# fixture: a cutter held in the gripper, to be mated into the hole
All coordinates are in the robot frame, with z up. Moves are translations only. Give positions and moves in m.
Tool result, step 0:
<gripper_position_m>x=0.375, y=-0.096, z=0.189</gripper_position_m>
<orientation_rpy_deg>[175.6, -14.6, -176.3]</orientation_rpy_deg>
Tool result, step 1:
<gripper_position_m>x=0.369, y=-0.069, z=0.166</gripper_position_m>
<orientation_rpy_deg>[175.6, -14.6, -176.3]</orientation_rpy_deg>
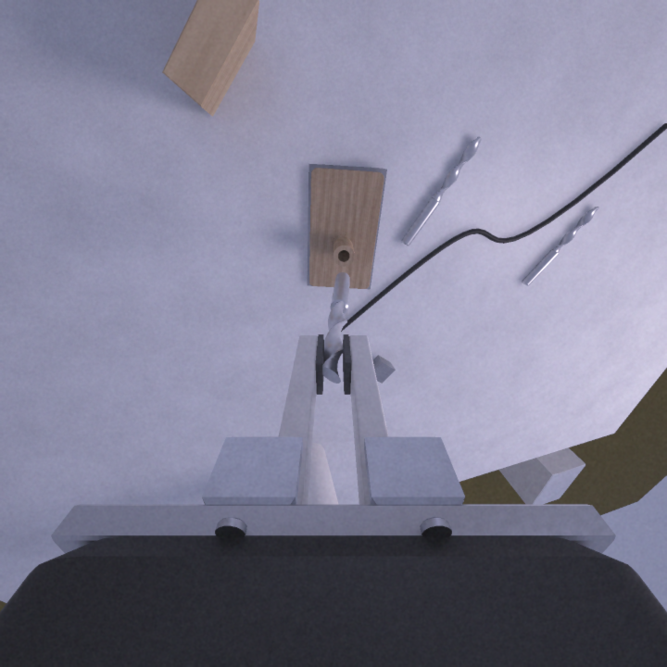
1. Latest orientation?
[175.6, -14.6, -176.3]
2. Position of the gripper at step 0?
x=0.375, y=-0.096, z=0.189
